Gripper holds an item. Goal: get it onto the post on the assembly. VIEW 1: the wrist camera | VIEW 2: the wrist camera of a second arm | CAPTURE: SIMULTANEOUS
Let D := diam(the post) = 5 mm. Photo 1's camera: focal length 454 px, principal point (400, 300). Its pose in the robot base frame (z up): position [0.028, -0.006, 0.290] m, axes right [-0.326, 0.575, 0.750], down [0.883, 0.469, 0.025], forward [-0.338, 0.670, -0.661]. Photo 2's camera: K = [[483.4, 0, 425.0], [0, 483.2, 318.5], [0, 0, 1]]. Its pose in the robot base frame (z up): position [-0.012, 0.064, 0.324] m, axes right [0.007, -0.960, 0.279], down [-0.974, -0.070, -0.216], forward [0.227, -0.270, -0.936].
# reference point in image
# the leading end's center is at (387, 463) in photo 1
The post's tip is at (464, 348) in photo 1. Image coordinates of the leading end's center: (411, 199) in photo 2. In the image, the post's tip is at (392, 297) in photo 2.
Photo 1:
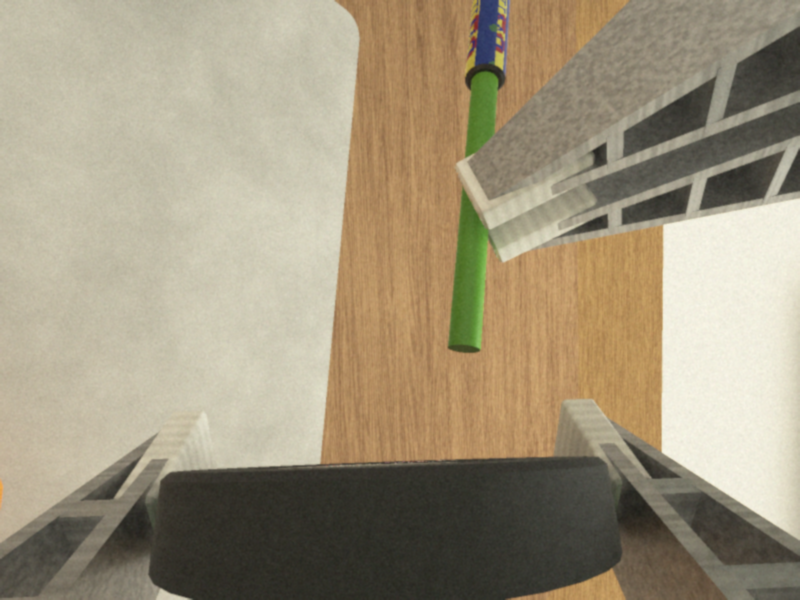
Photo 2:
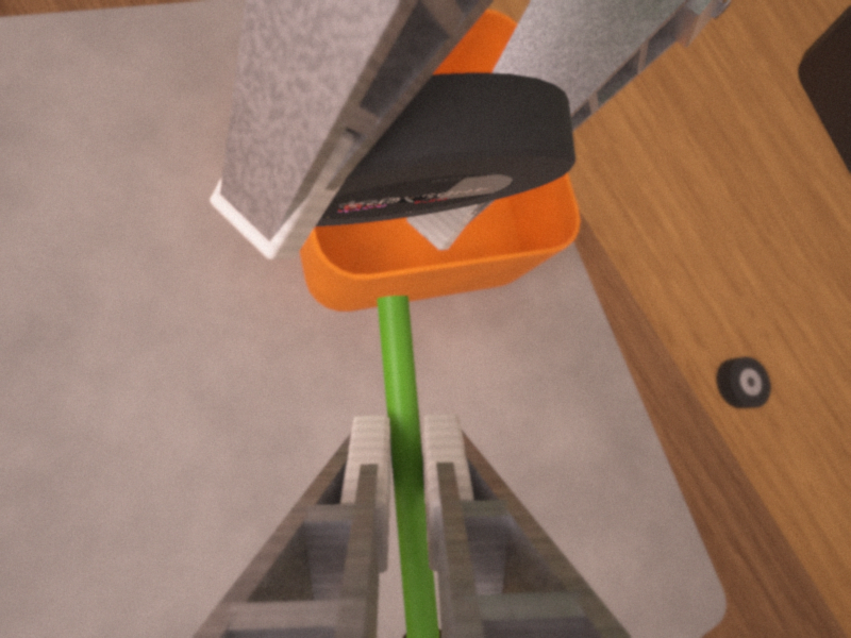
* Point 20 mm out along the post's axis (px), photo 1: (453, 490)
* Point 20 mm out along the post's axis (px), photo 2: (381, 172)
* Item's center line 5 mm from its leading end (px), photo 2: (407, 170)
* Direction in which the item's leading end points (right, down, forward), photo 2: [0.15, 0.98, 0.10]
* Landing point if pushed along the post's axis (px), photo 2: (421, 299)
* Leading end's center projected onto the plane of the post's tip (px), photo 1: (402, 339)

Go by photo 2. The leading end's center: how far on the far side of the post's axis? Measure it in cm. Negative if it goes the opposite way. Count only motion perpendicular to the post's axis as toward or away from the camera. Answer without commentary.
0.82

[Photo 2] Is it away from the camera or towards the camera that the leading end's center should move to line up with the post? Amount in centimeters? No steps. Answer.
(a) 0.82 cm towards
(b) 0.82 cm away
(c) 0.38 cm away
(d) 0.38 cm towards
a

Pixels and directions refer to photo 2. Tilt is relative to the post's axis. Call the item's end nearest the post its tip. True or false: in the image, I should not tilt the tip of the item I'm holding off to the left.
False

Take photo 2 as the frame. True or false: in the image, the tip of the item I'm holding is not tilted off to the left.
True

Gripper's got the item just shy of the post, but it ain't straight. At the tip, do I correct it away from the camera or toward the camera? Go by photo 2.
Toward

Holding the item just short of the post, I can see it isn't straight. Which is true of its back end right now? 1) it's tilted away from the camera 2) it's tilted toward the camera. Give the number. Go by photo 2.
2

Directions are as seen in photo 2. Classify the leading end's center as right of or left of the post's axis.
Right
